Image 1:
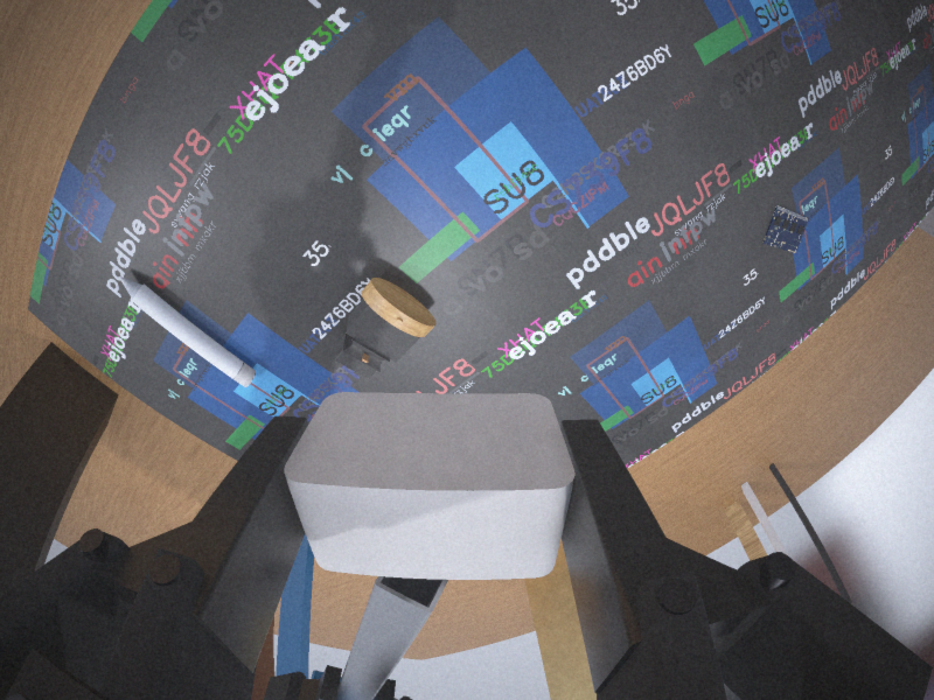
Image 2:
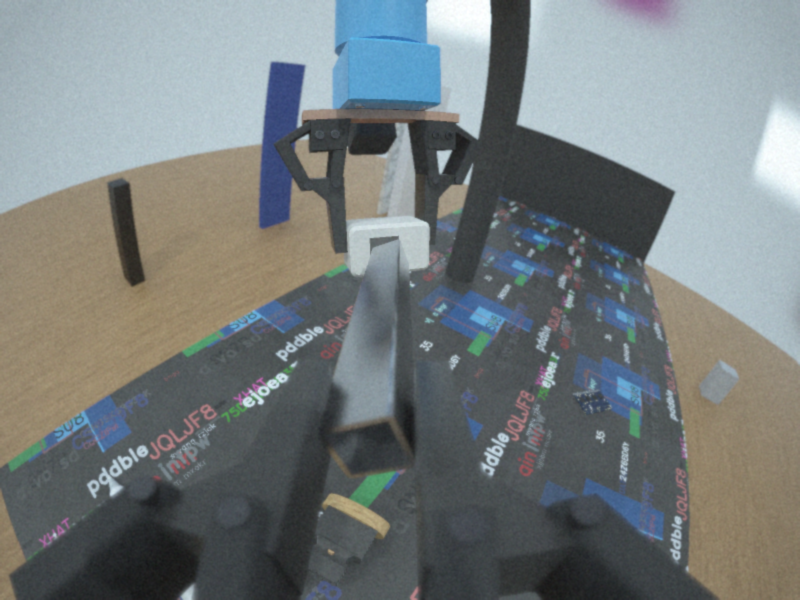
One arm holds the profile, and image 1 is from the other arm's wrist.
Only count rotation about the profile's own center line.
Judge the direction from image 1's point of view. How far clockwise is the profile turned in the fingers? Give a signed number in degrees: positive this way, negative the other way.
19
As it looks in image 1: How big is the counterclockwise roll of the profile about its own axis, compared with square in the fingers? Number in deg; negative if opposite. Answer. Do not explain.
-19
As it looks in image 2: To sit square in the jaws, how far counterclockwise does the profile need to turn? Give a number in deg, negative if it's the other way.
-19
